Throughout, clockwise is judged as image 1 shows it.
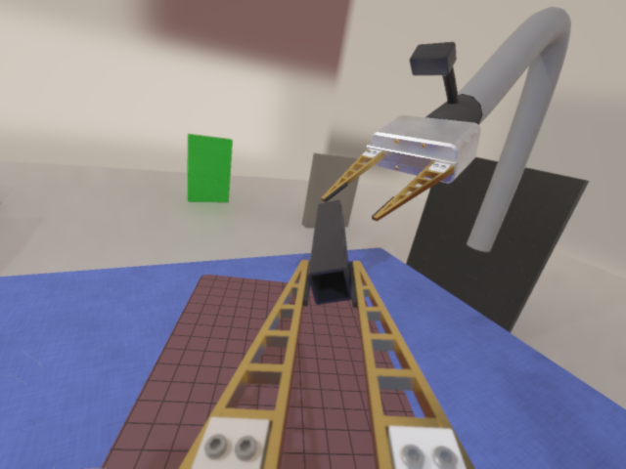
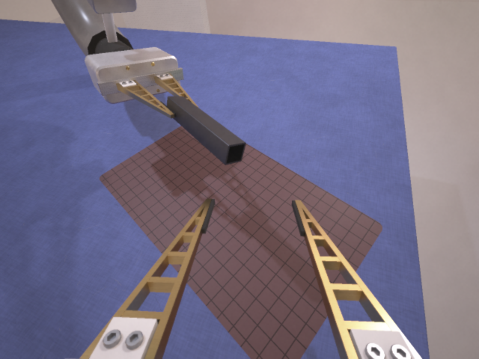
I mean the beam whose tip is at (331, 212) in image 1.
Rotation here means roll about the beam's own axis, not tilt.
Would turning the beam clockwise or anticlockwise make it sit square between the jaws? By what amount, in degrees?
12° clockwise
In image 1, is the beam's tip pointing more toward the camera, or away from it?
away
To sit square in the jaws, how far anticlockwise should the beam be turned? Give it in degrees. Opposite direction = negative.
-12
